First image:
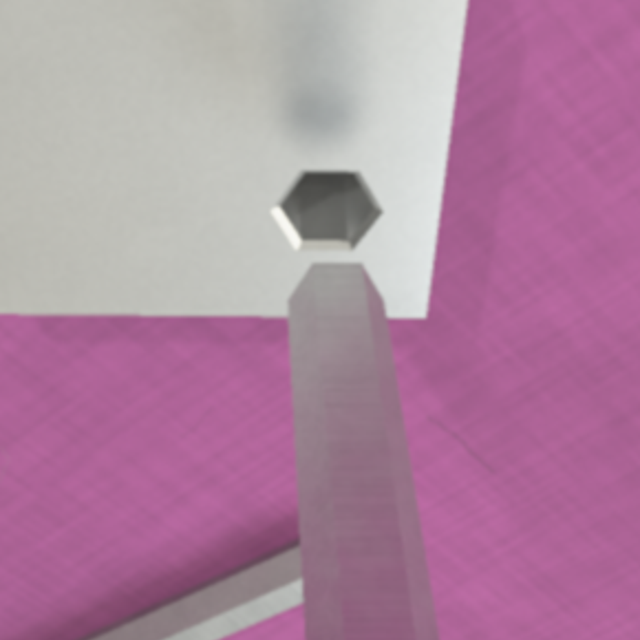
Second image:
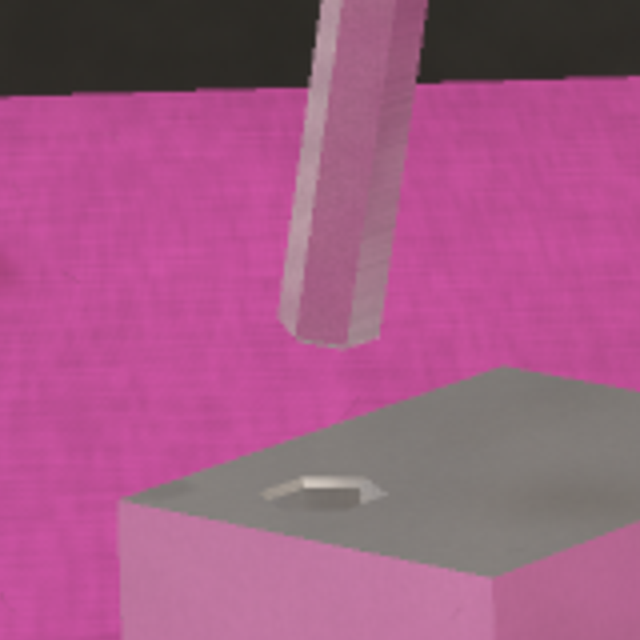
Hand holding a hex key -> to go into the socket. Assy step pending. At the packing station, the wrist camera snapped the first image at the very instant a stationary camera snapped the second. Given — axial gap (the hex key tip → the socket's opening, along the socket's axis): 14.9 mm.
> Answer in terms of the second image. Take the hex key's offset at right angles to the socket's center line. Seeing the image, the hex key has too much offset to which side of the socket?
The right
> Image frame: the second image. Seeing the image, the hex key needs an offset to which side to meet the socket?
The left
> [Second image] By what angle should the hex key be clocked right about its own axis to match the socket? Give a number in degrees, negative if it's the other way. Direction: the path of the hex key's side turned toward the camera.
-1
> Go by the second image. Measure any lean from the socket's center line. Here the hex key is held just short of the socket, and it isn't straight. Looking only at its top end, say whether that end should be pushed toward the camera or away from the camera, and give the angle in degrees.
Away from the camera, 7°
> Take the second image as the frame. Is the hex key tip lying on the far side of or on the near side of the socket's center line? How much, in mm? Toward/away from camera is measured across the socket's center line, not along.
near side, 0.7 mm
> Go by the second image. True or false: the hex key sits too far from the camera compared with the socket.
False
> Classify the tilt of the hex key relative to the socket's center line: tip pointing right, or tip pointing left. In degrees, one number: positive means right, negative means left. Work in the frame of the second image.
-9
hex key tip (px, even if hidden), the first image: [335, 297]
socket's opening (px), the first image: [327, 211]
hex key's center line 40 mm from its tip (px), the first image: [364, 562]
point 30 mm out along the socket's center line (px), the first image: [343, 417]
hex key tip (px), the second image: [327, 332]
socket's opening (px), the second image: [323, 493]
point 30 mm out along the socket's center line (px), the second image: [314, 163]
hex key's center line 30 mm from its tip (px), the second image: [373, 12]
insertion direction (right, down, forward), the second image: [-0.02, 0.97, 0.22]
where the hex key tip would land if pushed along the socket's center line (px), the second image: [331, 495]
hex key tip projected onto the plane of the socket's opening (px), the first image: [327, 203]
